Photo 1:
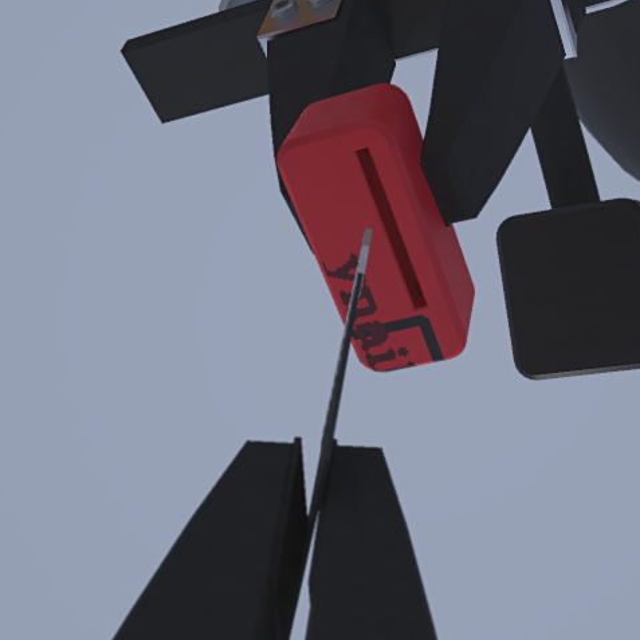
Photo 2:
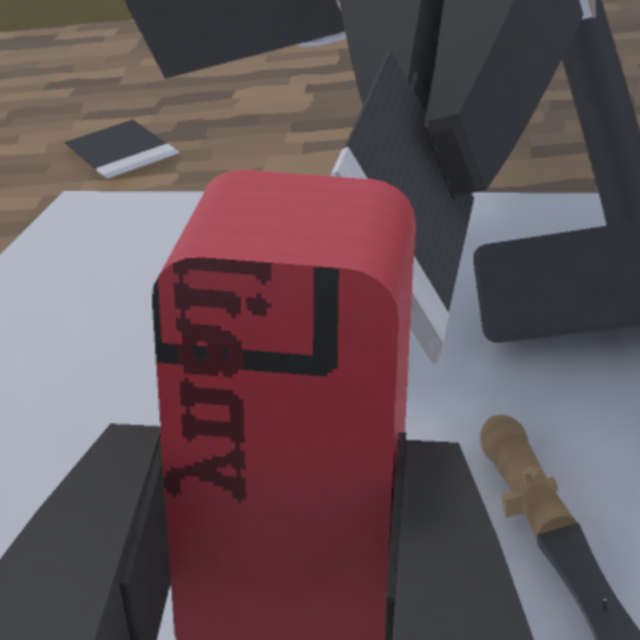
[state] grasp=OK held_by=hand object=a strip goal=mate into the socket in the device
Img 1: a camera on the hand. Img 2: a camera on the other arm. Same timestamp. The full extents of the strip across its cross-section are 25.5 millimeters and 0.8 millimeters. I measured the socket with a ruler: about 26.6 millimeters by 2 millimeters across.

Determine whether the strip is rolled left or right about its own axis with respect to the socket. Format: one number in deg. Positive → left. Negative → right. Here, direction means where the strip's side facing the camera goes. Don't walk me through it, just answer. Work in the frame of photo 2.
31
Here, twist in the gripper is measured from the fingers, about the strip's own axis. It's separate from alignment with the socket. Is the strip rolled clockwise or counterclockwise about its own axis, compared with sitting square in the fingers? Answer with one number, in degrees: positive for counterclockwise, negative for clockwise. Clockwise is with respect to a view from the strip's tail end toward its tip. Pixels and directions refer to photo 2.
-11
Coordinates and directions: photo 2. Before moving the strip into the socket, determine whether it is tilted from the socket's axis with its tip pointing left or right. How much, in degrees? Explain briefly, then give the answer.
Tip at [383, 279]
30 mm back along its center line: [421, 159]
If it were straight, that would be at [406, 169]
The difference has a component of 13.3 px right
At about 7.39 px/mm, that's 13.3 / 7.39 = 1.8 mm
Its tail end leans asin(1.8 / 30) = 3° that way, so its tip points left
So: Left, 3°
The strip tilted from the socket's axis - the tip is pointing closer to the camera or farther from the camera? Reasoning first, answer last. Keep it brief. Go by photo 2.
Tip at [383, 279]
30 mm back along its center line: [421, 159]
If it were straight, that would be at [406, 169]
The difference has a component of 13.1 px closer to the camera
At about 6.73 px/mm, that's 13.1 / 6.73 = 1.9 mm
Its tail end leans asin(1.9 / 30) = 4° that way, so its tip points farther from the camera
So: Farther
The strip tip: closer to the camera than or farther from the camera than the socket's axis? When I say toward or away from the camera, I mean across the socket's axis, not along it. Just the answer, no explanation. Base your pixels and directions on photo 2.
Farther
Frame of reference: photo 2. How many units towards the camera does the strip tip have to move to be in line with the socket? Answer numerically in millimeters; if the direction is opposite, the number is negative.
2.6
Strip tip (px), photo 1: [349, 318]
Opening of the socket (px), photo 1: [392, 232]
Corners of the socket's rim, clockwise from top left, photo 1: [354, 151], [367, 147], [427, 306], [414, 309]
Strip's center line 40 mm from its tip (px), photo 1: [304, 560]
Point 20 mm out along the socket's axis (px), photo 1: [368, 301]
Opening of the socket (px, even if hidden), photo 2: [352, 408]
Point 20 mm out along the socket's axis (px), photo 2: [376, 297]
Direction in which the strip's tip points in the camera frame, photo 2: [-0.16, 0.50, -0.85]
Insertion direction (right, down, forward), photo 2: [-0.08, 0.46, -0.88]
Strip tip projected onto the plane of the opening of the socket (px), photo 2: [351, 431]
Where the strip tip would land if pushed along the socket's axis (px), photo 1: [386, 216]
